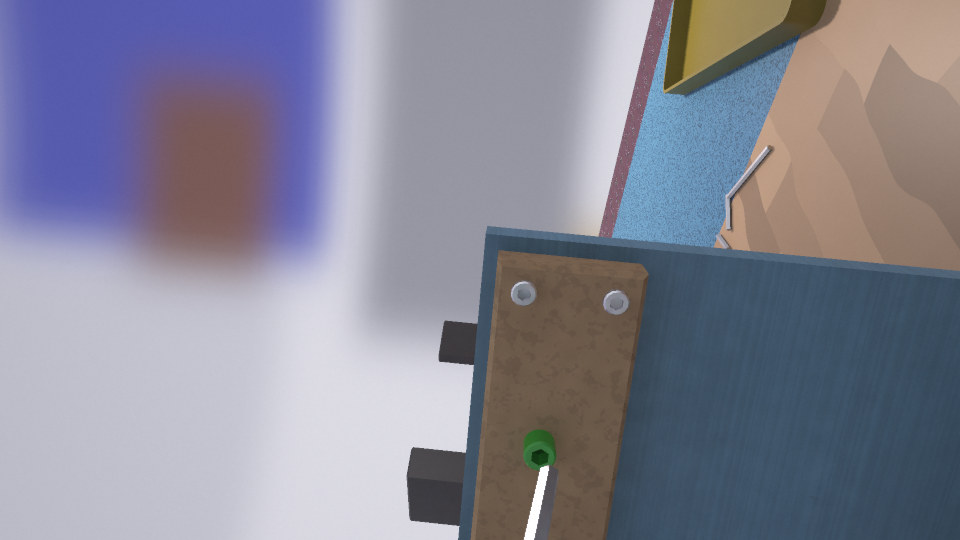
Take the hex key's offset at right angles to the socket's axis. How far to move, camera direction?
6.4 mm away from the camera.
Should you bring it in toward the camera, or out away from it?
Out away from it
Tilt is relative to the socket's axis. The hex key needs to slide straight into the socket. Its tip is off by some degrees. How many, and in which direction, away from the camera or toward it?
1.9 degrees, away from the camera.
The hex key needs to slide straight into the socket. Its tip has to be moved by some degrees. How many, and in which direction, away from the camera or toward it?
1.9 degrees, toward the camera.
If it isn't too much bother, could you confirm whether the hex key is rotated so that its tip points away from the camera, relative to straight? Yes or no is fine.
Yes
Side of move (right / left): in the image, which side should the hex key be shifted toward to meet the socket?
Left
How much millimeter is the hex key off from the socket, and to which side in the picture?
1.5 mm to the right
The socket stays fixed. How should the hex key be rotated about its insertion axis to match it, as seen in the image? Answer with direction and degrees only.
clockwise 5.8 degrees
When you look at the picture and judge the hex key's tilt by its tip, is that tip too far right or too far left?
The tip is too far right.
